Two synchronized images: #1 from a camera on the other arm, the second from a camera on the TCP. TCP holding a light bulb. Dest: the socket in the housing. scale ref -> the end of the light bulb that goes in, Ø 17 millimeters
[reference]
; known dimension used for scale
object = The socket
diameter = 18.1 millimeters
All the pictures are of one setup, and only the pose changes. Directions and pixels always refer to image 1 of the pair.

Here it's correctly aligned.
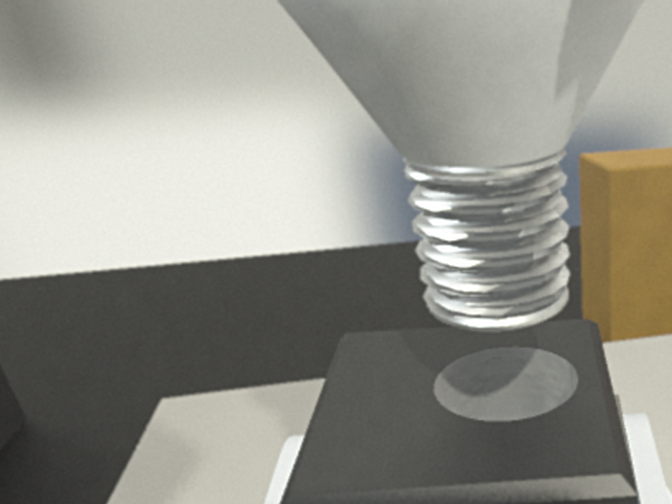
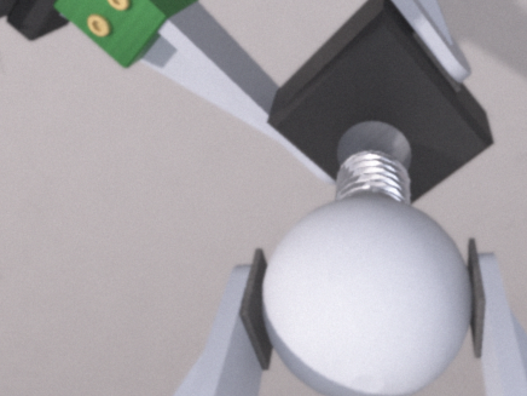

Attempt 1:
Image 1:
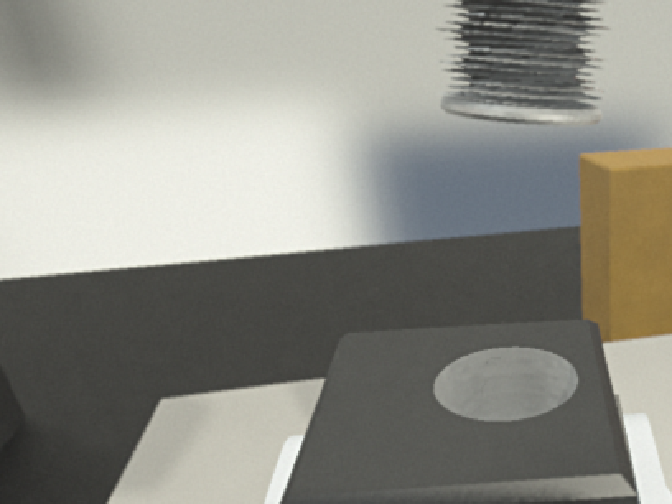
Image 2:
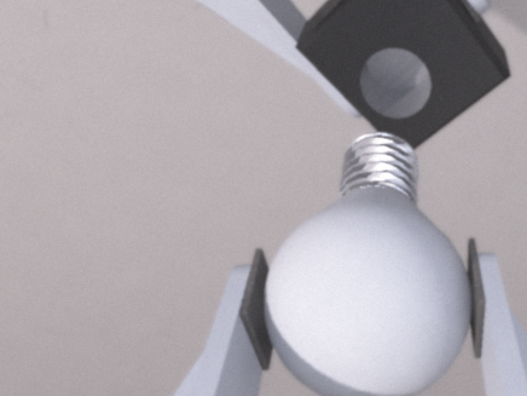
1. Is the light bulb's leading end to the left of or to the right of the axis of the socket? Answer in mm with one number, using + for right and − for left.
4.1
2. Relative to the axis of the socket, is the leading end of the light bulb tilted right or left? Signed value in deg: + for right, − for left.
-6.4

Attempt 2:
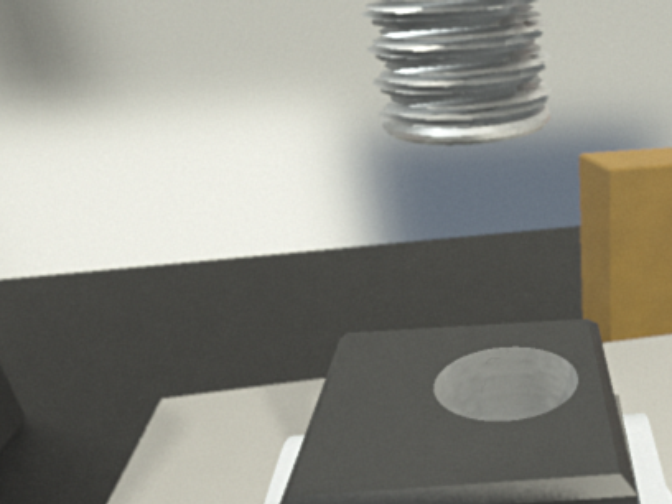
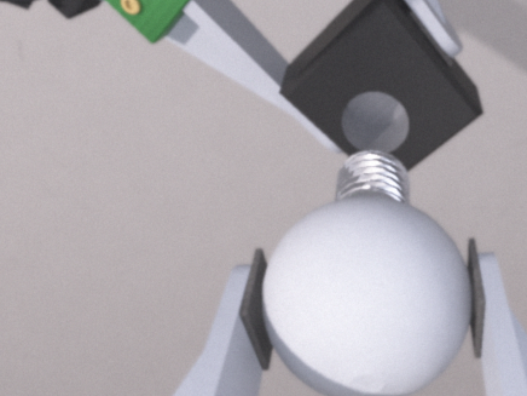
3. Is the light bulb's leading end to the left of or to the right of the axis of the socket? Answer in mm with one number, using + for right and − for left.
-1.3
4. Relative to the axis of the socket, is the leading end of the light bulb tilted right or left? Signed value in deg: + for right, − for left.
0.0

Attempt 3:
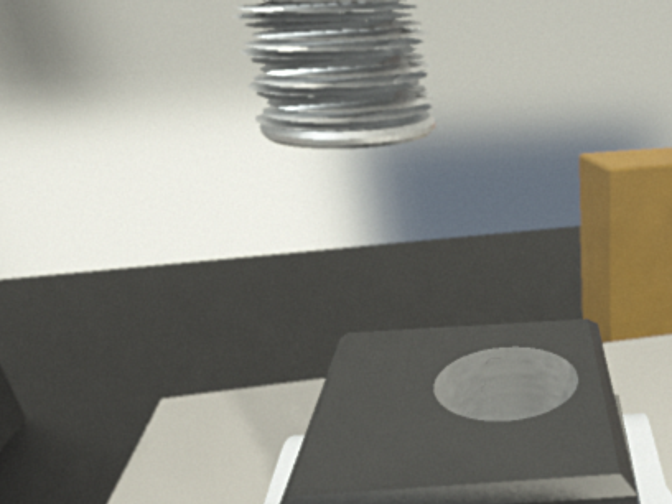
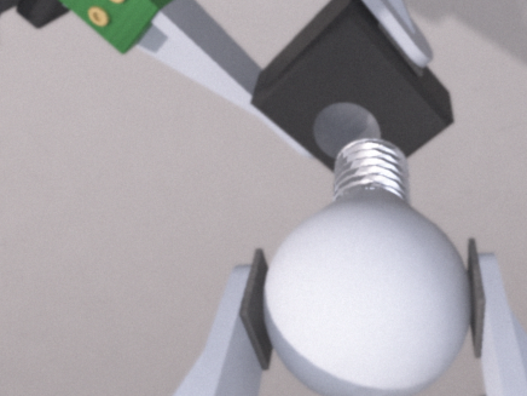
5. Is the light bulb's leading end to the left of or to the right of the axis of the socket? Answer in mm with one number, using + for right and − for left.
-12.7
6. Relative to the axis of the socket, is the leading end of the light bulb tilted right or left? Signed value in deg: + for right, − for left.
-2.4

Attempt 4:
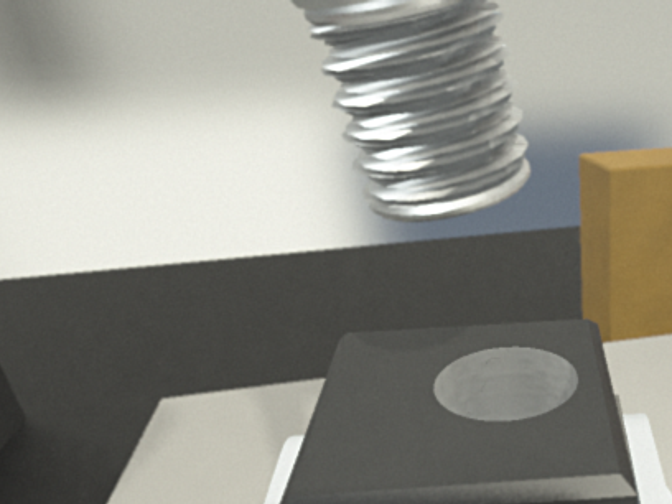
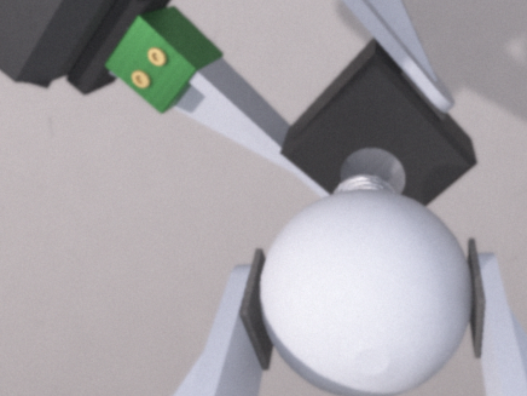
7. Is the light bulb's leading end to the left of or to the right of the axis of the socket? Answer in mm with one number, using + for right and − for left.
-3.8
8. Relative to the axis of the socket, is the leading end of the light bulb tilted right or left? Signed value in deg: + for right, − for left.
7.4
